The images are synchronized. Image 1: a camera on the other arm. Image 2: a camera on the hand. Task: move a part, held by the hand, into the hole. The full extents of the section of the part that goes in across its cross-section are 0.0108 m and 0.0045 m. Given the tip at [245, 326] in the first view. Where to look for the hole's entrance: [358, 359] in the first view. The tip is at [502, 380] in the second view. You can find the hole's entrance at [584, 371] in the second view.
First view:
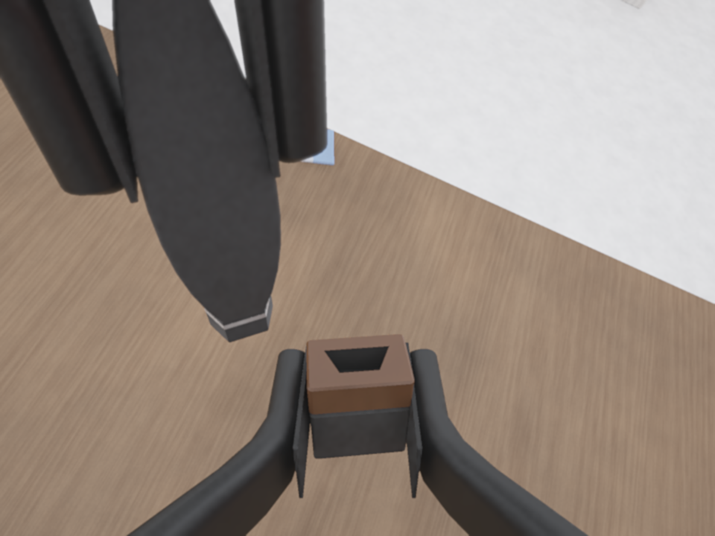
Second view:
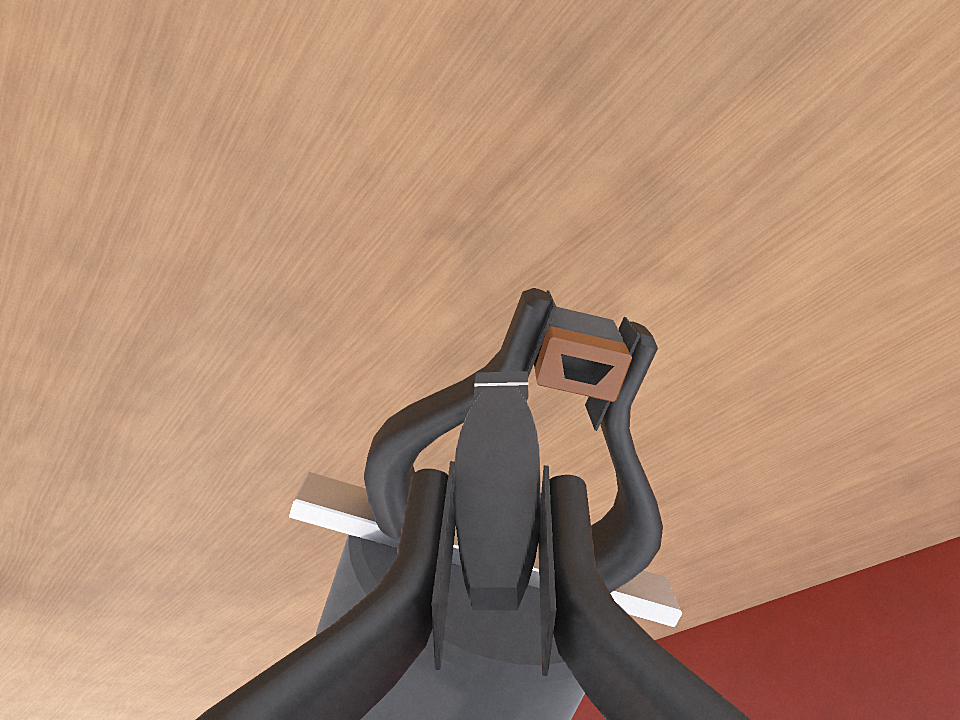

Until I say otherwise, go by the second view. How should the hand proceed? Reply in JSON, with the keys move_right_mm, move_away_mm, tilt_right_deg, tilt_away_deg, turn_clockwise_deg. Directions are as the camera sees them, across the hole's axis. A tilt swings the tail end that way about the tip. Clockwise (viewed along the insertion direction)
{"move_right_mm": 17.8, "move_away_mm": 7.1, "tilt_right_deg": 4, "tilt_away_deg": -9, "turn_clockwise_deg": 17}
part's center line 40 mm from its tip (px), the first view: [190, 110]
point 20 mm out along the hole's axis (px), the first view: [359, 277]
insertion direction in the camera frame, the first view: [-0.01, 0.78, 0.62]
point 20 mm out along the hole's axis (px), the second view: [597, 413]
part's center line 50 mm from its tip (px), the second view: [494, 580]
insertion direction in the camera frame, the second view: [0.01, -0.41, 0.91]
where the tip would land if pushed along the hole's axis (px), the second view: [501, 357]
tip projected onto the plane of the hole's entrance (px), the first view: [254, 372]
